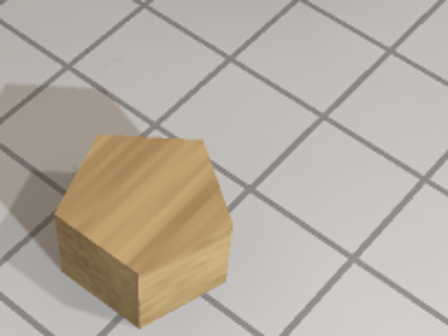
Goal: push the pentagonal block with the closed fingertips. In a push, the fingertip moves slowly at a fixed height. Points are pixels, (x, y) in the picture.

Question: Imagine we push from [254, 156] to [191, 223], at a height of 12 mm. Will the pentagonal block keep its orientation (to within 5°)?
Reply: No.
